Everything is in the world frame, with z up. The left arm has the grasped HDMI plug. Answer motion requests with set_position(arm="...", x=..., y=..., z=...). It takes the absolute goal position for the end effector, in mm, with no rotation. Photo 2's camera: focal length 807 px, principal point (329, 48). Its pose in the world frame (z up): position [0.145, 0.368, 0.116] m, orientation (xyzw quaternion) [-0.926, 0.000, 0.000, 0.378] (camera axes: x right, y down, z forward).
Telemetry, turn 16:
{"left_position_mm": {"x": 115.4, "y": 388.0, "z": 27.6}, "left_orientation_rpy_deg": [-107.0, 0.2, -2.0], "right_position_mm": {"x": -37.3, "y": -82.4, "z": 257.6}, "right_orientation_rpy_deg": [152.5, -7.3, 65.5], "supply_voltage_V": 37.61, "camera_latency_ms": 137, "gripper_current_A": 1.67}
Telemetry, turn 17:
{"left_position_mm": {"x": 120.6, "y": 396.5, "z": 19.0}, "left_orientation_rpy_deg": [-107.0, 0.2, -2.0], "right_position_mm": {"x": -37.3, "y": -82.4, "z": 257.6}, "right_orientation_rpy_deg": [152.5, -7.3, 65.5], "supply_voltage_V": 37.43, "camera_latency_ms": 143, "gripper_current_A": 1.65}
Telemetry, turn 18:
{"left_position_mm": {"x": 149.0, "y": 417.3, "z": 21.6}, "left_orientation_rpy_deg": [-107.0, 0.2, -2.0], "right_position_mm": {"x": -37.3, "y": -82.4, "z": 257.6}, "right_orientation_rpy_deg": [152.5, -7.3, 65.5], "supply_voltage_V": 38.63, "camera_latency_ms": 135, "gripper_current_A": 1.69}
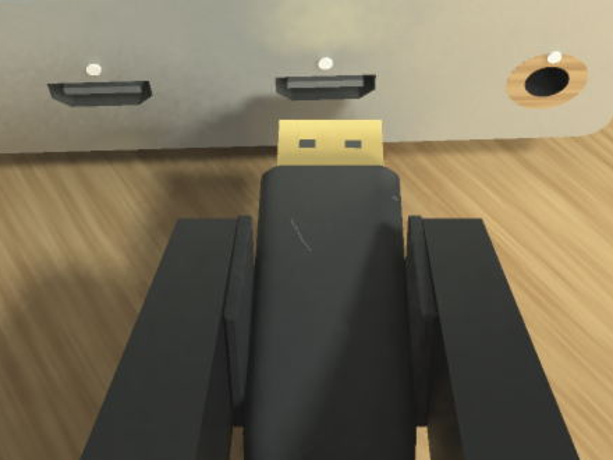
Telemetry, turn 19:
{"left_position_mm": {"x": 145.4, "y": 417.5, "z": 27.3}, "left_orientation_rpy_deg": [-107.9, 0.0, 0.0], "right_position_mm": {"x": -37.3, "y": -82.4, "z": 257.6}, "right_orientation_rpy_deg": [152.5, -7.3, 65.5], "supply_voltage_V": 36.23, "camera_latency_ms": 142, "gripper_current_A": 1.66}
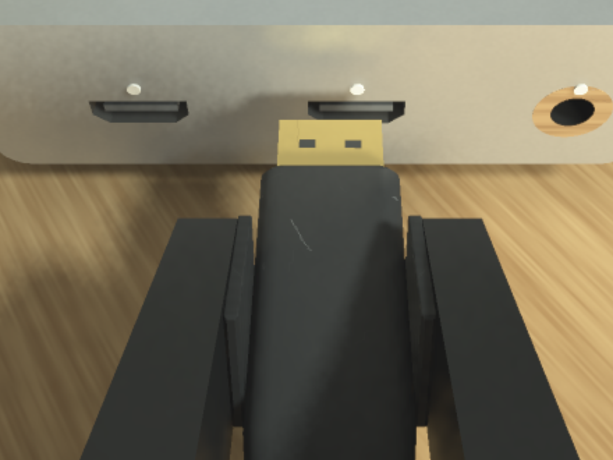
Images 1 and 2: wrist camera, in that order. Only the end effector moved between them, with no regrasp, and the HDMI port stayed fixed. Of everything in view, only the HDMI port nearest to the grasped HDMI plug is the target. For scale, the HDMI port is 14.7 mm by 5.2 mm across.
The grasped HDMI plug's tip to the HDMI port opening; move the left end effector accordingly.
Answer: set_position(arm="left", x=149.3, y=425.7, z=21.1)
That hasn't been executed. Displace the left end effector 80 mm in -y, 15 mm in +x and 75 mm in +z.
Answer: set_position(arm="left", x=160.4, y=337.5, z=102.3)
